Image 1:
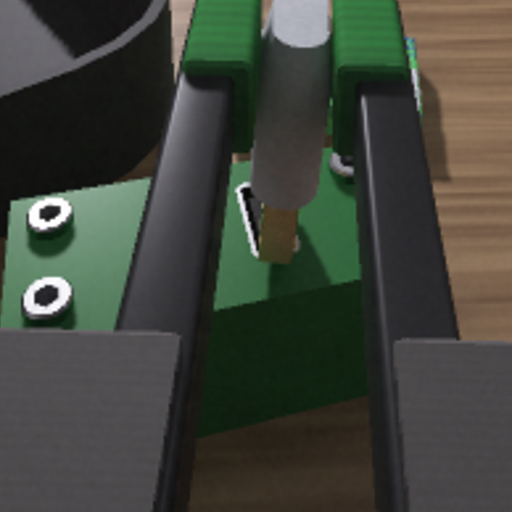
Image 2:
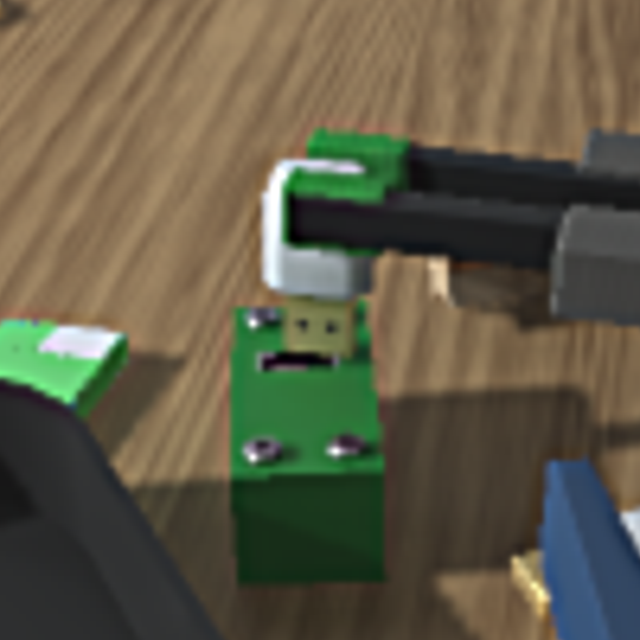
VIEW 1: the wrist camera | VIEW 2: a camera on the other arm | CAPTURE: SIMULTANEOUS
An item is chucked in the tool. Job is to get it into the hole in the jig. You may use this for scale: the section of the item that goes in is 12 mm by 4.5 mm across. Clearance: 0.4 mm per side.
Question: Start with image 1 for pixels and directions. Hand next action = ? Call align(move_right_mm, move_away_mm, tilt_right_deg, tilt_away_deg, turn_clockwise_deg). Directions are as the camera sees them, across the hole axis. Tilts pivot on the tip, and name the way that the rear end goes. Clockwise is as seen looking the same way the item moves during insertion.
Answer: align(-1.3, 3.8, -5, 1, -16)
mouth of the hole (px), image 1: (267, 216)
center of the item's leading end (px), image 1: (276, 227)
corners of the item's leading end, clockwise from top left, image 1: (262, 192), (294, 195), (292, 265), (257, 262)
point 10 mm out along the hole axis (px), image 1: (267, 159)
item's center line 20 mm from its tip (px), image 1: (290, 107)
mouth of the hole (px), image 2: (297, 360)
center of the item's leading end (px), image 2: (320, 349)
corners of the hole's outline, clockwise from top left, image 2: (261, 354), (333, 351), (334, 366), (261, 370)
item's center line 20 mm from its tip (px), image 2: (320, 243)
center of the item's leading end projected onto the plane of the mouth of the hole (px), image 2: (320, 358)
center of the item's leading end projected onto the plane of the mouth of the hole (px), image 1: (276, 238)

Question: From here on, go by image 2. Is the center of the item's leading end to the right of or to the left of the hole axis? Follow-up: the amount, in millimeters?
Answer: right, 4 mm

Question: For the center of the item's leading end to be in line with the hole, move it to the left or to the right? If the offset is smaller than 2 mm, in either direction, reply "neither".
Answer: left
